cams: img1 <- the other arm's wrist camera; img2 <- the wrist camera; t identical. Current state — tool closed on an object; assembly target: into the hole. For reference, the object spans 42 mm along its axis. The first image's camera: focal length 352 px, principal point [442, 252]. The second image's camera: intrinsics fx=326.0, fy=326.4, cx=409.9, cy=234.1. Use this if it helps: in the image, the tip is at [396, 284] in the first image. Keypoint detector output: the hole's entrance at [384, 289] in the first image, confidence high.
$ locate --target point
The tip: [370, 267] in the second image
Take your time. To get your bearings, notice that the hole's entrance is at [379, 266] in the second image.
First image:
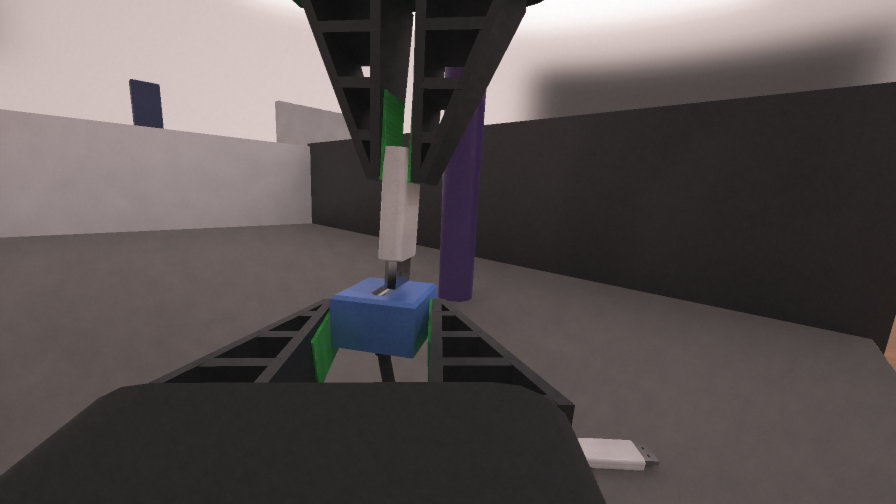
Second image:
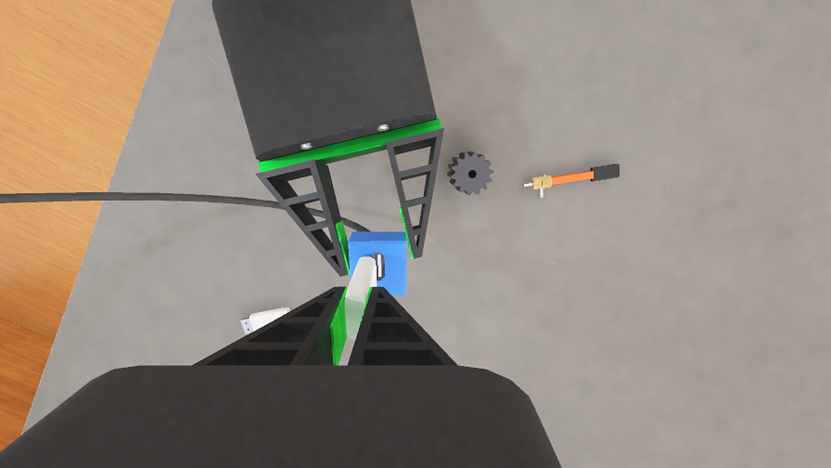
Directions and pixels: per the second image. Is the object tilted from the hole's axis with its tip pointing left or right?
Right
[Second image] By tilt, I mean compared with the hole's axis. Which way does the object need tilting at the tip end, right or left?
Left
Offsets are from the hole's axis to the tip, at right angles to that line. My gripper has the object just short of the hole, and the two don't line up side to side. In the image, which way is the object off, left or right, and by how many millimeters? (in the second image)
Left, 4.3 mm
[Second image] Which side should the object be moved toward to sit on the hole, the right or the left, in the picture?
right
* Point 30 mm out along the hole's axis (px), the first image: [386, 198]
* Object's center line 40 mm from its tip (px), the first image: [403, 159]
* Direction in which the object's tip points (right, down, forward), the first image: [-0.08, 0.99, 0.15]
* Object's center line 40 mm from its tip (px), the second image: [356, 313]
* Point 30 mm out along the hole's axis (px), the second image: [375, 297]
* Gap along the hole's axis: 2.3 mm
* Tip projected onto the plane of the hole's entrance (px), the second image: [370, 265]
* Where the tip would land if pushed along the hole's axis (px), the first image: [396, 291]
